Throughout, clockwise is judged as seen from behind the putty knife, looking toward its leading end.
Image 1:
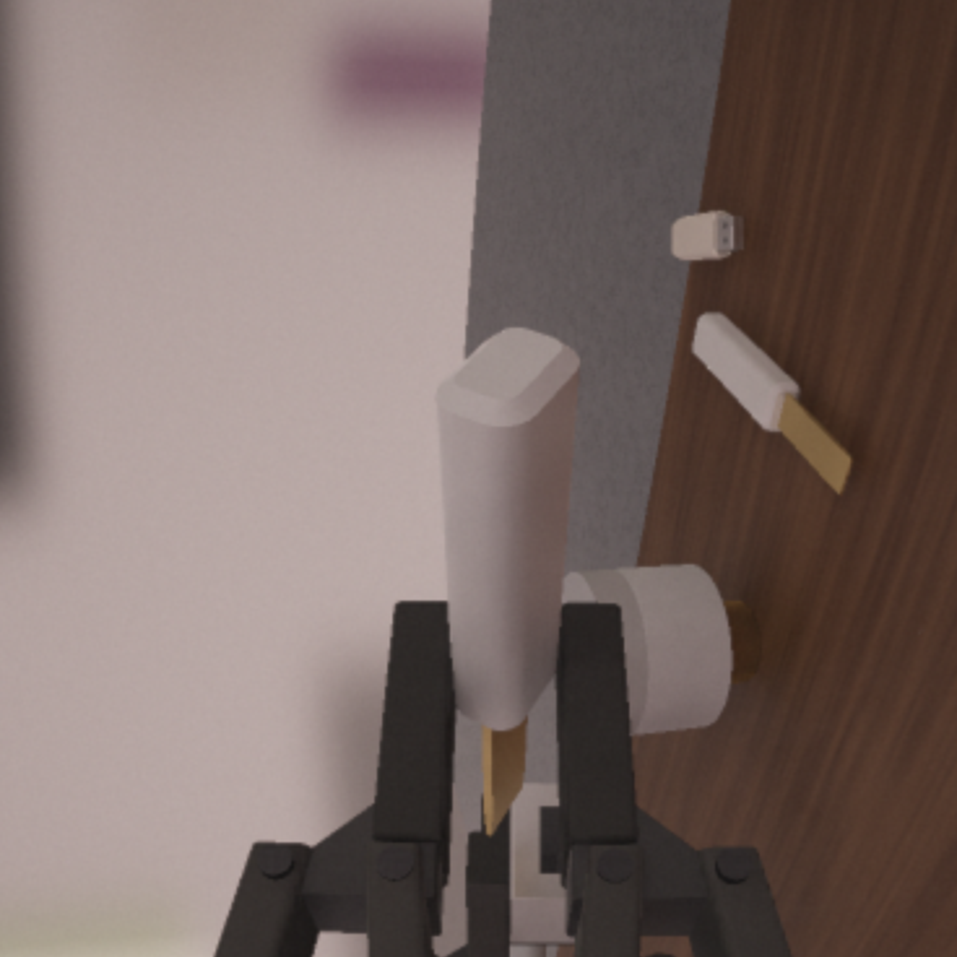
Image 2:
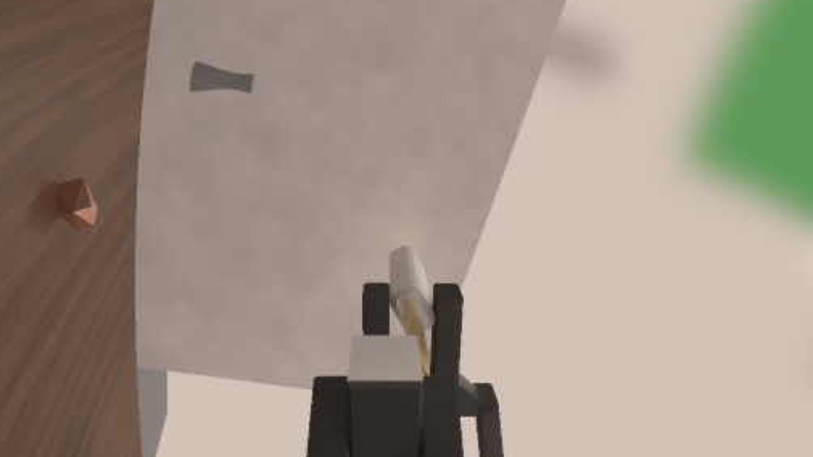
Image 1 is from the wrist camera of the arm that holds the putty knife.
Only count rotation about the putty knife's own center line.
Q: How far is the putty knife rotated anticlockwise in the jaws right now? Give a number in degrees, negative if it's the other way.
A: -29

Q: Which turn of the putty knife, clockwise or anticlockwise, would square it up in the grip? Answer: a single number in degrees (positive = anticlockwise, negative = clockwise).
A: 29
